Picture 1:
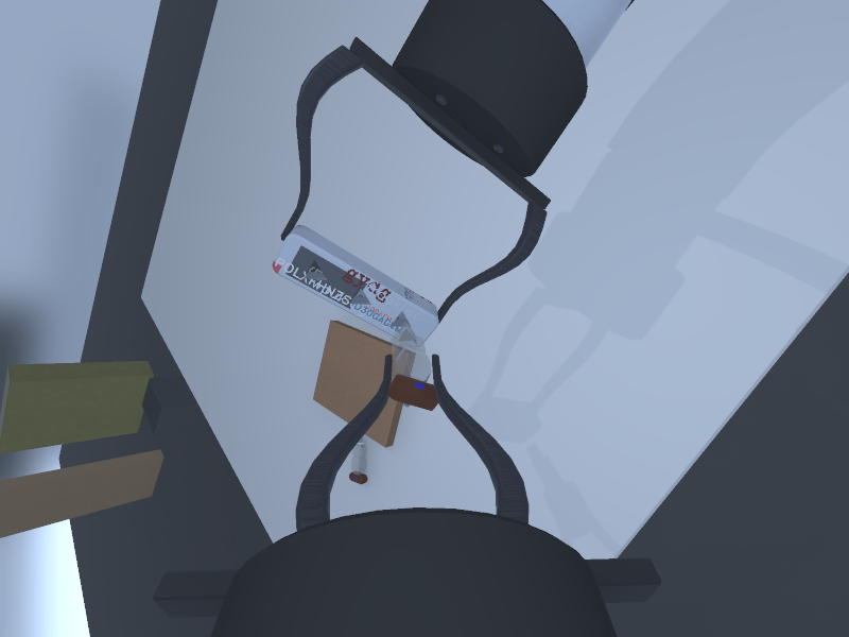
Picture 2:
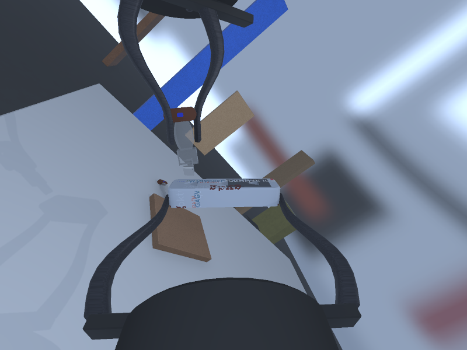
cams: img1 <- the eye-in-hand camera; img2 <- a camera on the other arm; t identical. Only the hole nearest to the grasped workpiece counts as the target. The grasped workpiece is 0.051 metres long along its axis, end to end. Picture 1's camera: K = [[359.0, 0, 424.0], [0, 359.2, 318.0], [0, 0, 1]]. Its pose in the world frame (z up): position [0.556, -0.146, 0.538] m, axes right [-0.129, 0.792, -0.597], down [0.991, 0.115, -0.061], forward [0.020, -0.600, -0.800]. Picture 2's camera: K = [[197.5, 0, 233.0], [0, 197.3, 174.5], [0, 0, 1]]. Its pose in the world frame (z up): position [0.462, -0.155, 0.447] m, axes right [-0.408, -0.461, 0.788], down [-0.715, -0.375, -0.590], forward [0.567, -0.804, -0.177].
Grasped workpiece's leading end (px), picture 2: [191, 174]
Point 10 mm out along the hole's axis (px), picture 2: [192, 171]
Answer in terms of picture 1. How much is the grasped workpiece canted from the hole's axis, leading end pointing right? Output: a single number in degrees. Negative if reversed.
-5
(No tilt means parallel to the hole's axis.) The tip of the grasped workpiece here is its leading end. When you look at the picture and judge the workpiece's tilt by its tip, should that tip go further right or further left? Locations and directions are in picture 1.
The tip should go further right.
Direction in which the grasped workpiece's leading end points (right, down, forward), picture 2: [0.09, 0.94, 0.33]
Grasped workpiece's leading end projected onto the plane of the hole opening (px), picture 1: [405, 319]
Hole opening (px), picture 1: [401, 322]
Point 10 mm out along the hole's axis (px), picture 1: [401, 332]
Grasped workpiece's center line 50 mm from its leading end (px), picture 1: [416, 398]
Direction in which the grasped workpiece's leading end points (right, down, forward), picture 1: [-0.13, -0.56, 0.82]
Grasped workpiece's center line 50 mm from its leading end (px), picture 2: [179, 109]
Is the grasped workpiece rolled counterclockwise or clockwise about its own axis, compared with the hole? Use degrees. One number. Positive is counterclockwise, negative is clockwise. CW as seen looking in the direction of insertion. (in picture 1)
6
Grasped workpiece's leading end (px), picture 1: [405, 328]
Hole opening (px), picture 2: [193, 183]
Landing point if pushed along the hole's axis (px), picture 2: [191, 184]
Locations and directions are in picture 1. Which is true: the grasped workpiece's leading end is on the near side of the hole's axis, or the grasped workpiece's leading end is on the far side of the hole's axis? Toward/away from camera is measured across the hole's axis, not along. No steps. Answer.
Near side
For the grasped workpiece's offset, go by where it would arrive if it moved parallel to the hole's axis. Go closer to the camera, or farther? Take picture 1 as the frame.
Farther.
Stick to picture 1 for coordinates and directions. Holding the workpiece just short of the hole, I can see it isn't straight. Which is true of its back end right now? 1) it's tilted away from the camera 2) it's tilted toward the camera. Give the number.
1
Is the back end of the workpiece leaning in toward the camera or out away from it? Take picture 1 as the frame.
away
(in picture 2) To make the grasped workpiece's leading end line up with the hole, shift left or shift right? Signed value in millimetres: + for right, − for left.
1
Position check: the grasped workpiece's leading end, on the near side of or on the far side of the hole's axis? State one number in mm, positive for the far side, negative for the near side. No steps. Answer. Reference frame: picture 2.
-2
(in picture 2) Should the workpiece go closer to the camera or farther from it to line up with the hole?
Farther
